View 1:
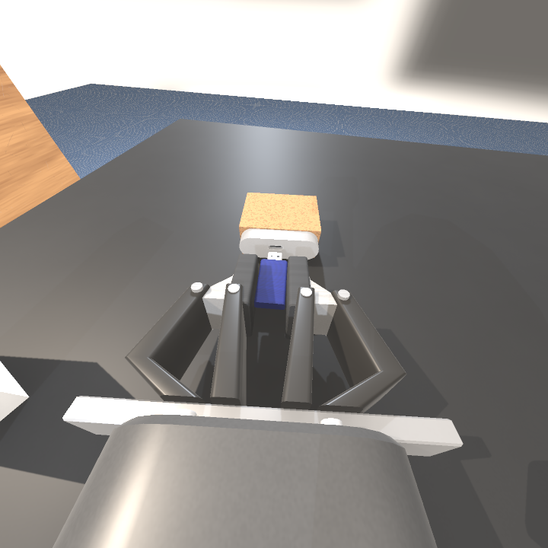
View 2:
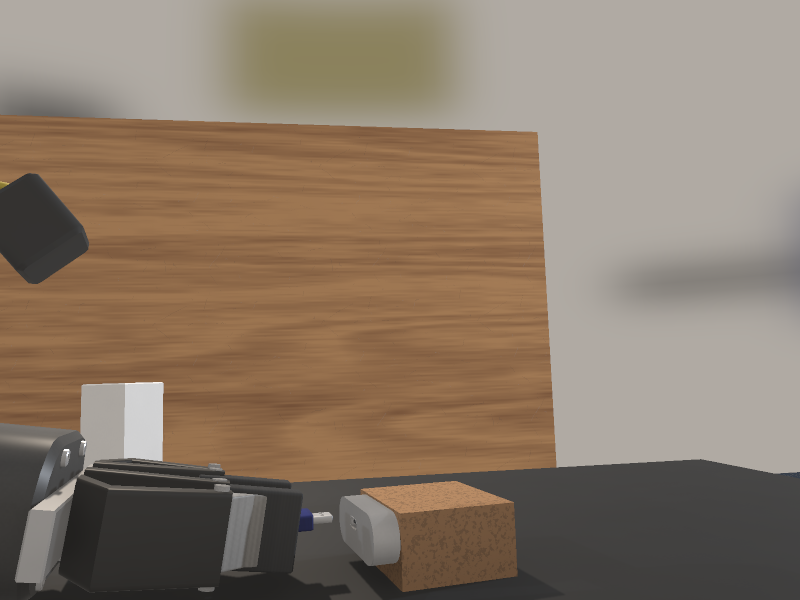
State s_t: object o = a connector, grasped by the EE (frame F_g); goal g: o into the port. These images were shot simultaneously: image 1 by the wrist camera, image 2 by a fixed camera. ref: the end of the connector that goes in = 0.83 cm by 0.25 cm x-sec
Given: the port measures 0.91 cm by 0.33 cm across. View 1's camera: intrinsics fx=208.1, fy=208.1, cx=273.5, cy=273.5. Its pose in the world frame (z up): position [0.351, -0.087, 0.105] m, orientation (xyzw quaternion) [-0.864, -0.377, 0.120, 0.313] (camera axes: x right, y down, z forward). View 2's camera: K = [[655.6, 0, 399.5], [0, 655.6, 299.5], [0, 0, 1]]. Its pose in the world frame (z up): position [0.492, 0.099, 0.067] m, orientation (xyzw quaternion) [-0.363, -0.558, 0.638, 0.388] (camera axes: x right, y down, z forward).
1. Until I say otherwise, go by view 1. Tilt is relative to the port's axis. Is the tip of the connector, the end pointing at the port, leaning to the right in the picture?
Yes
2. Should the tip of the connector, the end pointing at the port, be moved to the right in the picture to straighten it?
No
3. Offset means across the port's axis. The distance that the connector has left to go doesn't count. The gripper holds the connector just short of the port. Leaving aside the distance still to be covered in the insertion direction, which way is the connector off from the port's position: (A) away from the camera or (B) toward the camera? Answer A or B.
B
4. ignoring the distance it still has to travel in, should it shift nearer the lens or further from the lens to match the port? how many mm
further from the lens, 3 mm
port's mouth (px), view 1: [275, 247]
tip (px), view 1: [275, 253]
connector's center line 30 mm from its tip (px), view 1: [270, 297]
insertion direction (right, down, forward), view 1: [0.05, -0.77, 0.63]
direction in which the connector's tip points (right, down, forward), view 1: [0.08, -0.78, 0.62]
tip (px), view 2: [330, 516]
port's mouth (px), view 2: [353, 523]
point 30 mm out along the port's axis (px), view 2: [266, 531]
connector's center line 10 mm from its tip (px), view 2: [301, 519]
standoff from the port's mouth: 8 mm
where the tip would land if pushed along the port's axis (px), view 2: [353, 514]
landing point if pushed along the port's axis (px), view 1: [275, 244]
